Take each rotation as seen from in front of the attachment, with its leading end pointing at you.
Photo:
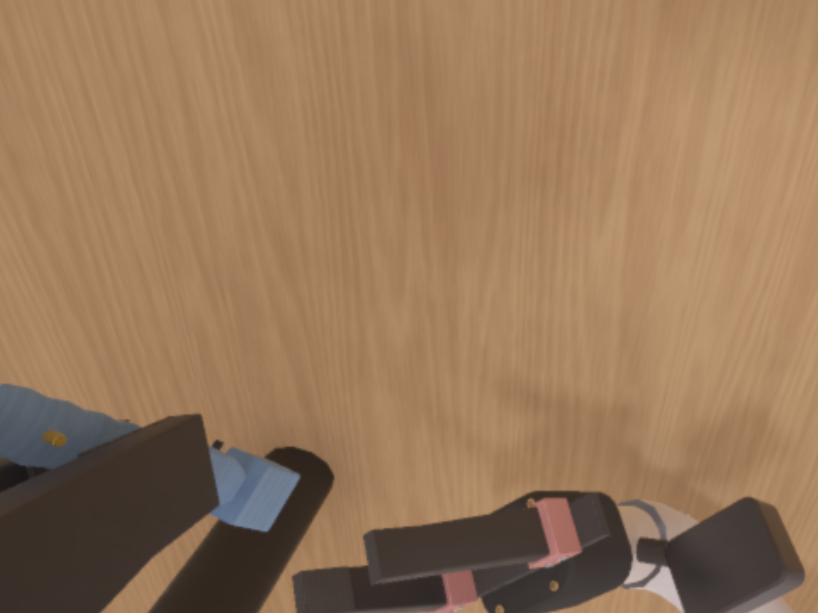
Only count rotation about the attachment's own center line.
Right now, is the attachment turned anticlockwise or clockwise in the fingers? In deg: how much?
Anticlockwise, 27°
